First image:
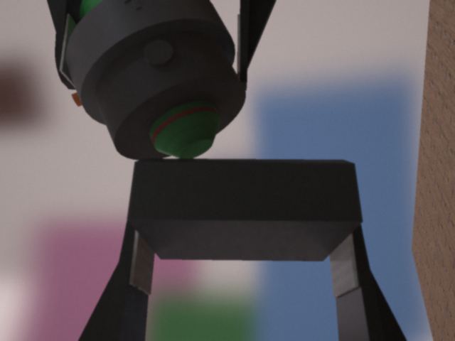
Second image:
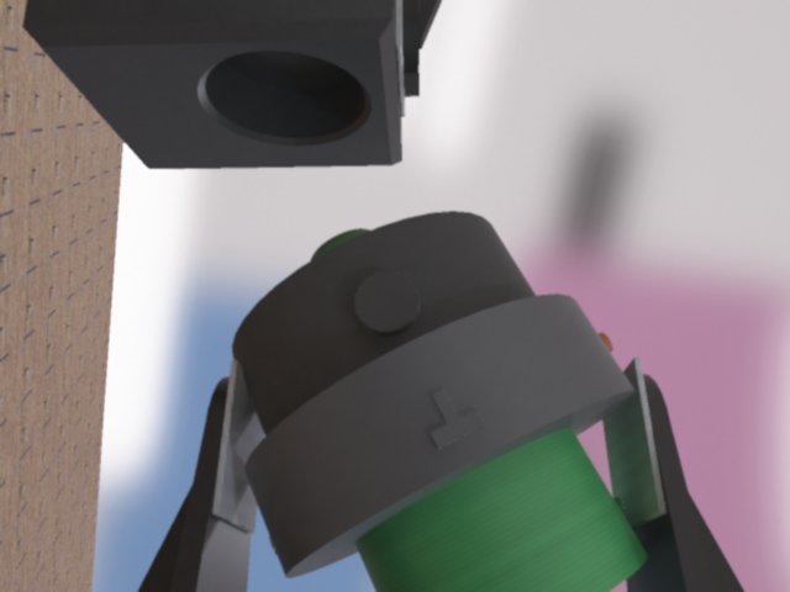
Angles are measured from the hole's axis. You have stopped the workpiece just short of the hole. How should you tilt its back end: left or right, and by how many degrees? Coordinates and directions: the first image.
Right, 27°

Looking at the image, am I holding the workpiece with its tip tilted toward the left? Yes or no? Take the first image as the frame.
No

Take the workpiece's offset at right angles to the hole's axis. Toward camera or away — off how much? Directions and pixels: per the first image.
16.8 mm away from the camera.

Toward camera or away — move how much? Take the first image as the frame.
16.8 mm toward the camera.

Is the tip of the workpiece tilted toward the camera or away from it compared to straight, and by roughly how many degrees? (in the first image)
Away from the camera, 4°

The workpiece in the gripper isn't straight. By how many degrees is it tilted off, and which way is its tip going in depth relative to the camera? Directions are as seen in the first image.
4°, tip away from the camera

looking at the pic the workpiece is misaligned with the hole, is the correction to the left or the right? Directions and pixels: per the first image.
to the right

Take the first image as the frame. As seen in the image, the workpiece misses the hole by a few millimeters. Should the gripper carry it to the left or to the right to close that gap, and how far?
To the right, 6.2 mm

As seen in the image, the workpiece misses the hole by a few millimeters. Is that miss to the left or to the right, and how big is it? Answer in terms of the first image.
To the left, 6.2 mm
